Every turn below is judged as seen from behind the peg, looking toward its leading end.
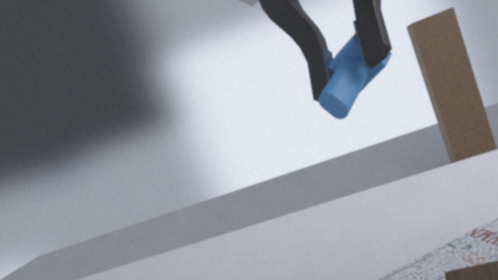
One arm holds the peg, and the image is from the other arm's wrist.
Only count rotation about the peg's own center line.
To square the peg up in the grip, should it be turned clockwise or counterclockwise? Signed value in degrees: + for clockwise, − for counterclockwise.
-8
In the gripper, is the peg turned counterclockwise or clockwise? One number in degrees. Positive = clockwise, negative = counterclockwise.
8
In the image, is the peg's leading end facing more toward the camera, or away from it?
toward
